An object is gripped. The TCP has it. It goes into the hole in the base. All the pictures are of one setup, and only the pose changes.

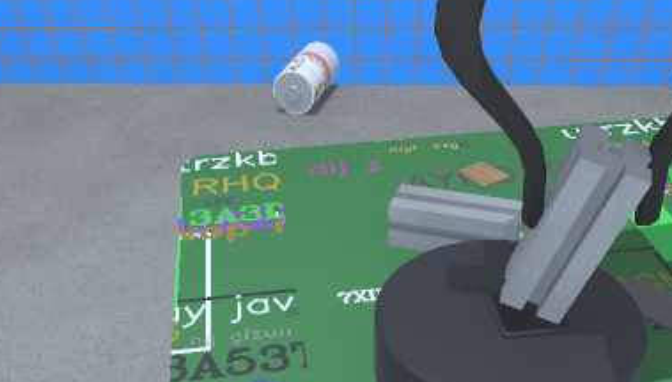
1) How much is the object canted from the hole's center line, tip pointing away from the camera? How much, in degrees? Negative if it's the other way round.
+3

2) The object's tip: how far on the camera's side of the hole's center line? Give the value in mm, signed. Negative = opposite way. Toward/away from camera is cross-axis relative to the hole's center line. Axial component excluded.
-0.2
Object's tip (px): (531, 293)
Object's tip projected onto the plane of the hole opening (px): (529, 308)

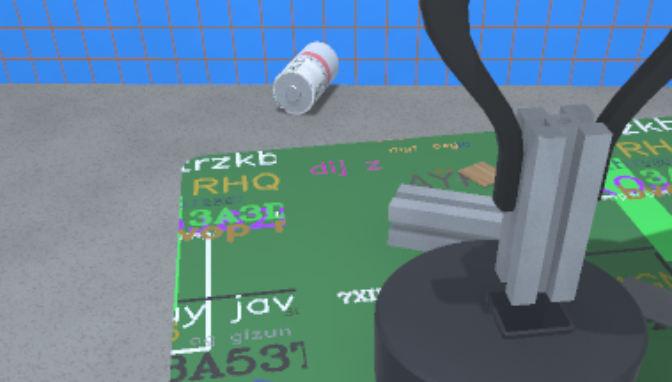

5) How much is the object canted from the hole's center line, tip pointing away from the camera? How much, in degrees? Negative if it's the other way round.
0

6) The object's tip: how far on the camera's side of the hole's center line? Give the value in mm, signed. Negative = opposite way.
0.0
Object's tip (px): (533, 284)
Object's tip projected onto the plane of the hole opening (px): (529, 309)

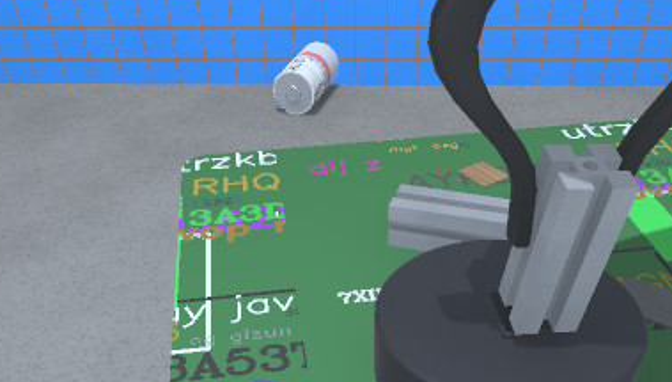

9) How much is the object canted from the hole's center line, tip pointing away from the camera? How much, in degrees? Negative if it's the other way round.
+6

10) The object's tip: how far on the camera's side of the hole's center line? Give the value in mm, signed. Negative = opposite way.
+5.4
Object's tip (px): (536, 310)
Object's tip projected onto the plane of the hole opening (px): (534, 320)

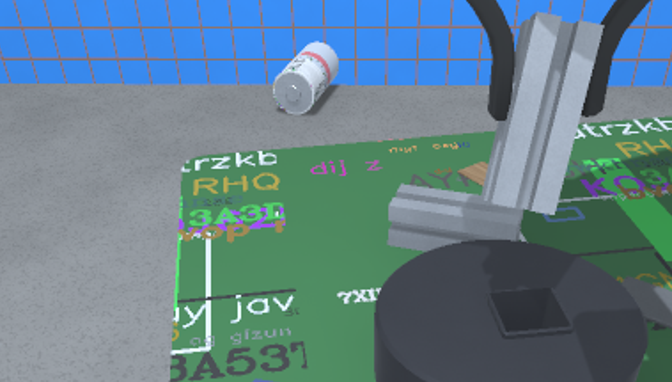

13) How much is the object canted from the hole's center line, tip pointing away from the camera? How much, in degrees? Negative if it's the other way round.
-27

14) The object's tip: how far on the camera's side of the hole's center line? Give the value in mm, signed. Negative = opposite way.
-13.0
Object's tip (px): (515, 206)
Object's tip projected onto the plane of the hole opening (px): (504, 282)
